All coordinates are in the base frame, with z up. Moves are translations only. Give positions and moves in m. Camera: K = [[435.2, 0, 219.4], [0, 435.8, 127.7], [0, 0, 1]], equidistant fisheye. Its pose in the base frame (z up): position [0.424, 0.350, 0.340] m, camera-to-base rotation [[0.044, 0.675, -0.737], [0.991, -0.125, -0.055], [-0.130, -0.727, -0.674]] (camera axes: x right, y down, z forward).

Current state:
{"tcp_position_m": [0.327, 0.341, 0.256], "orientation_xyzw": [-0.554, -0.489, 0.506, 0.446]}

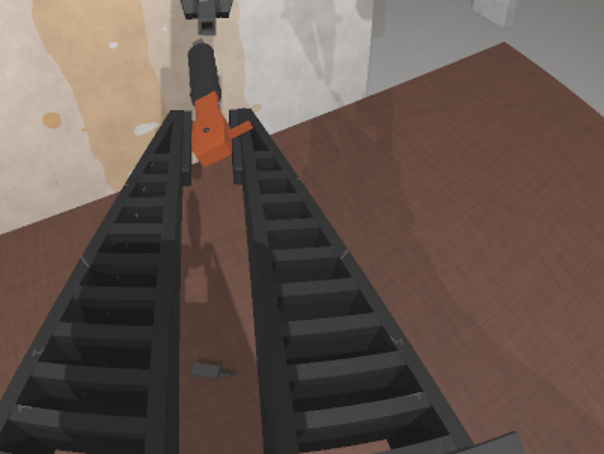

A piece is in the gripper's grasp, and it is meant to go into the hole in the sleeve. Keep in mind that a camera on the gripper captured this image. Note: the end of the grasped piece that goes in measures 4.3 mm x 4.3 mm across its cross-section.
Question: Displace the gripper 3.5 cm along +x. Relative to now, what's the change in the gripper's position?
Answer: [0.035, 0.000, 0.000]
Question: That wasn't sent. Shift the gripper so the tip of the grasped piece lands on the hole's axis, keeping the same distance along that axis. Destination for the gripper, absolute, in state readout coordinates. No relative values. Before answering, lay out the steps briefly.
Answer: Now at [0.327, 0.341, 0.256]
Move by [0.000, 0.003, -0.001]
x: 0.327 + 0.000 = 0.327
y: 0.341 + 0.003 = 0.344
z: 0.256 - 0.001 = 0.255
Answer: [0.327, 0.344, 0.255]
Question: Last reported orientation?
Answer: [-0.554, -0.489, 0.506, 0.446]
